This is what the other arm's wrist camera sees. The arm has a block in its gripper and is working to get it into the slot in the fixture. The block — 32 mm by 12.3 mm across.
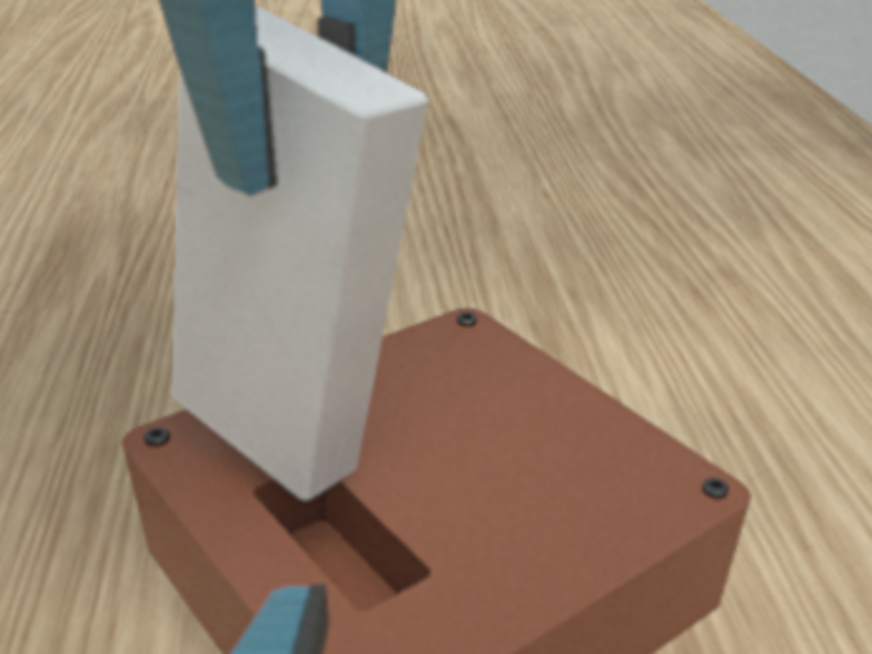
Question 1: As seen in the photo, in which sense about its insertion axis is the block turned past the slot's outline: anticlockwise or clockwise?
anticlockwise
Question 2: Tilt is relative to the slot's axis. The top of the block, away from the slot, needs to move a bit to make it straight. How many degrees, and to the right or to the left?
9.8° to the left
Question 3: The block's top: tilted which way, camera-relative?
Toward the camera.
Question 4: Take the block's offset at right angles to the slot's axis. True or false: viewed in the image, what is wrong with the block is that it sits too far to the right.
False
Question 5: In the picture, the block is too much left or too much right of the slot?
Too much left
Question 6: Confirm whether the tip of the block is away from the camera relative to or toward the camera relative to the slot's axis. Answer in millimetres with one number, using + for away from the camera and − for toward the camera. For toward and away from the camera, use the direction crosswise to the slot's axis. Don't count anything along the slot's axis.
19
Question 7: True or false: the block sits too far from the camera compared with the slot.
True
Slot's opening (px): (338, 530)
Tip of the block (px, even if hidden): (263, 432)
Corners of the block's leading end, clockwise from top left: (172, 397), (226, 372), (355, 468), (304, 500)
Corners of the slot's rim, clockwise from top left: (248, 490), (319, 459), (435, 573), (360, 614)
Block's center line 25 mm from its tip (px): (276, 306)
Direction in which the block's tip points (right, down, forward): [-0.22, 0.75, 0.63]
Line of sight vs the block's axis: 48.4 degrees
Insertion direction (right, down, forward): [-0.03, 0.79, 0.61]
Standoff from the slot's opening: 6 mm
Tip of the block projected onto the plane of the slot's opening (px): (266, 460)
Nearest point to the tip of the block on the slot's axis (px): (336, 501)
